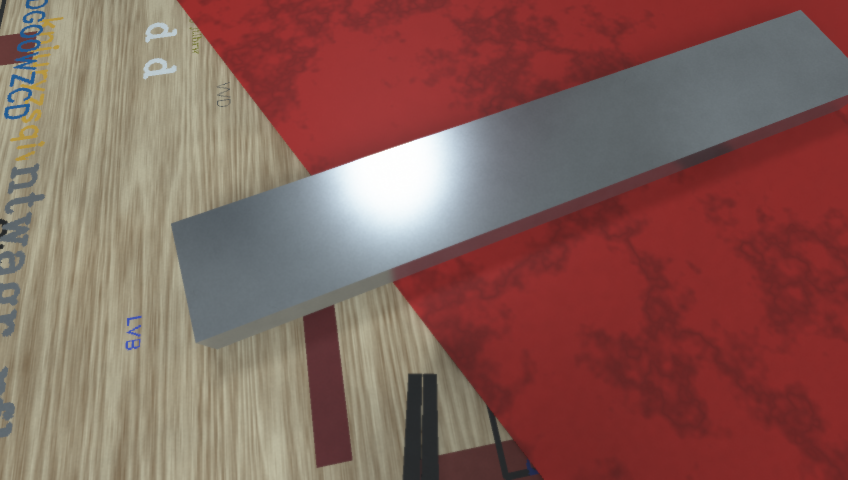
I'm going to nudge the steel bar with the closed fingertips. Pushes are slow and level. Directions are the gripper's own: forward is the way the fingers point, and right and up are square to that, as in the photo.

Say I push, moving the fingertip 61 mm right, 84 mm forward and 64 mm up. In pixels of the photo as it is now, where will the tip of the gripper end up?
(583, 102)

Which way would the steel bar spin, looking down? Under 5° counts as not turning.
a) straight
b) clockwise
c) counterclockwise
a
